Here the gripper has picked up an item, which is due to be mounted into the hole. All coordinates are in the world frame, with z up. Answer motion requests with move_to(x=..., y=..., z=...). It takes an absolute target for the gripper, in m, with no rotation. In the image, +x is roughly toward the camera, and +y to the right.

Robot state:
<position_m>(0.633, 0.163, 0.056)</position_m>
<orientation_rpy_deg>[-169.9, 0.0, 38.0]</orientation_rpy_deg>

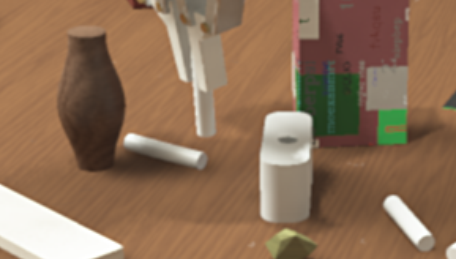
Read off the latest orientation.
[-169.9, 0.0, 38.0]

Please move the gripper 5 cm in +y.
move_to(x=0.633, y=0.213, z=0.056)
